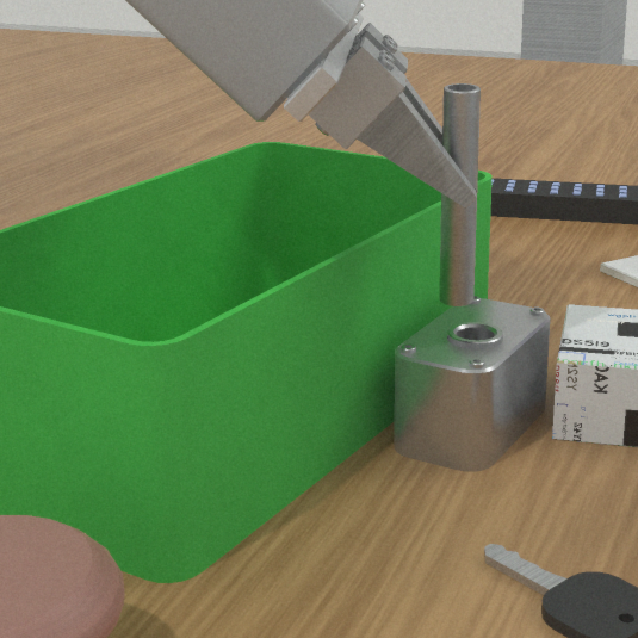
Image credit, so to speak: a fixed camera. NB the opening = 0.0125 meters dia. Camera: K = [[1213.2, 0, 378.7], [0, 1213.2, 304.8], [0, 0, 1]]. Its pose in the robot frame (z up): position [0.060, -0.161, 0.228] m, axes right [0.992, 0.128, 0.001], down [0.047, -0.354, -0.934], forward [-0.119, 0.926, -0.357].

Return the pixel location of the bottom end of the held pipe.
(456, 299)
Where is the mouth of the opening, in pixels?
(475, 331)
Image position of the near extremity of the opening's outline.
(475, 339)
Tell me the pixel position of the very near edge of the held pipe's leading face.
(456, 306)
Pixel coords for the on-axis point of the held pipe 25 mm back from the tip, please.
(458, 224)
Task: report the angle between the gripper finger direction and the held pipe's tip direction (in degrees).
46
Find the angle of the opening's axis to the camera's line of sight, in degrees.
68
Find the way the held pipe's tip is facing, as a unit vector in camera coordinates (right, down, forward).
[0.00, 0.91, 0.41]
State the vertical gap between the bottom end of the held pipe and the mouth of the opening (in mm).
16.2
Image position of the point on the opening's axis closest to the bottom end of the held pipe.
(477, 285)
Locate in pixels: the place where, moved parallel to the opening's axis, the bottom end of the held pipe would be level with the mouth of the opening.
(455, 347)
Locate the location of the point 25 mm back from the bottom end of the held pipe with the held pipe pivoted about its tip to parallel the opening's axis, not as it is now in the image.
(458, 222)
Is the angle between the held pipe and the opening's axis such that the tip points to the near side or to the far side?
far side
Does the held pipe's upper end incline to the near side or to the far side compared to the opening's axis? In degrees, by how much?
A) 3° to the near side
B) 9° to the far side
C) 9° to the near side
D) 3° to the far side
A
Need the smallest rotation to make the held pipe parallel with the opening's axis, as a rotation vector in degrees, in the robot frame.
[-3, 0, 0]
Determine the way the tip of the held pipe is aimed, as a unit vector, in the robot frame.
[0.00, 0.05, -1.00]
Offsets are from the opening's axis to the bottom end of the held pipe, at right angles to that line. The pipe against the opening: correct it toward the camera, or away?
away
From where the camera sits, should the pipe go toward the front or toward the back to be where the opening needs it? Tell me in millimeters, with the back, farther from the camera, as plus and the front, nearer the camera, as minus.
+13.4 mm
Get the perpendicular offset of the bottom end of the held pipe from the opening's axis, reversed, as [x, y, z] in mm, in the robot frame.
[5.7, 13.7, 0.0]
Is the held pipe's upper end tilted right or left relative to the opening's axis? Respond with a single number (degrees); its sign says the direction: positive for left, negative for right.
0
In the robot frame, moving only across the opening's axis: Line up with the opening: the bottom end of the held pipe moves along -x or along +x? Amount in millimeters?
5.7 mm +x
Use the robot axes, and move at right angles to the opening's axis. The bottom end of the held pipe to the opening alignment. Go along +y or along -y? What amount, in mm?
13.7 mm +y
